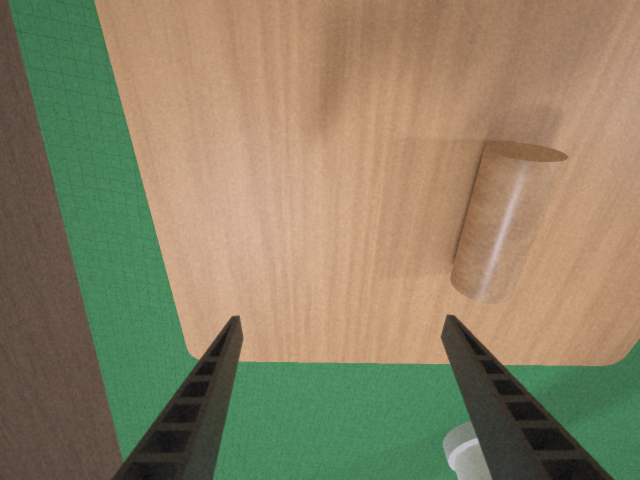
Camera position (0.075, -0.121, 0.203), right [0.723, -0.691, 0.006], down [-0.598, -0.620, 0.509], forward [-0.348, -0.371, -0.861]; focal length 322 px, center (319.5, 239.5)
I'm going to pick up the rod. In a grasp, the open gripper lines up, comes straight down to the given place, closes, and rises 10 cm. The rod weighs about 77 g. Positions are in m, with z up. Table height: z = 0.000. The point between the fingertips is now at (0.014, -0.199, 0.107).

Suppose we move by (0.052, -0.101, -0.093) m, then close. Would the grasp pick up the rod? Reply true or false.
true

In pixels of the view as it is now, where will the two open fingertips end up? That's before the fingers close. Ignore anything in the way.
(423, 267) and (538, 266)

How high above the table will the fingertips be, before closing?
0.014 m

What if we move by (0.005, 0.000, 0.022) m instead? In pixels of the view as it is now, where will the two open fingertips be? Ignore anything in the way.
(237, 367) and (477, 366)

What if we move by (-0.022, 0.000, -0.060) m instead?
(239, 271) and (378, 270)
